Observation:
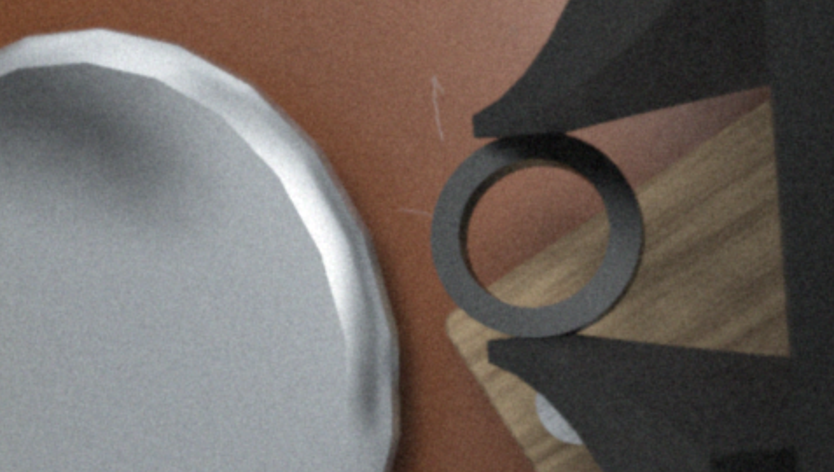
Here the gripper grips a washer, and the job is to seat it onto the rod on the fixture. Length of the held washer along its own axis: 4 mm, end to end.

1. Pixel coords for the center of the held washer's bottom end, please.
[538, 237]

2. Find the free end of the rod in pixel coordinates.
[576, 404]

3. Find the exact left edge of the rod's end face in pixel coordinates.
[536, 401]

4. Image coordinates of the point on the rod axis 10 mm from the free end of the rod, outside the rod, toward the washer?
[563, 416]

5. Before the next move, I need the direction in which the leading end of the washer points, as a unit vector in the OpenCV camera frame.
[0.41, 0.16, 0.90]

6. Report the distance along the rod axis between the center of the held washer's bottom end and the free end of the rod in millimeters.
Hard to tell when looking along the axis: roughly 6 to 21 mm. A side view would settle it.

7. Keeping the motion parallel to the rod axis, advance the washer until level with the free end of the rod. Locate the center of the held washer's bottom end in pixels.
[558, 236]

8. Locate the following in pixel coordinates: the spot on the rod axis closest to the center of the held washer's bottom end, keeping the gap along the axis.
[558, 422]

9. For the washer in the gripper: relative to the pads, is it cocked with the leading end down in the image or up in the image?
down

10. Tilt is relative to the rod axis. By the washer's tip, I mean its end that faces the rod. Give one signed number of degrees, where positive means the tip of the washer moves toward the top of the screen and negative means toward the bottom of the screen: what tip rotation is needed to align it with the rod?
10

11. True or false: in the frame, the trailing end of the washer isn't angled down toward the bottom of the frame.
True

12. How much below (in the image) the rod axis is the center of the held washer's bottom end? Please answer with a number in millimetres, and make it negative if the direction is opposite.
-22.0

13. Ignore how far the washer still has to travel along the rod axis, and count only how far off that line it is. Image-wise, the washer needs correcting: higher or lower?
Lower

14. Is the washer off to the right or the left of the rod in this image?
The left

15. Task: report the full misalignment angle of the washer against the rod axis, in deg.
10°
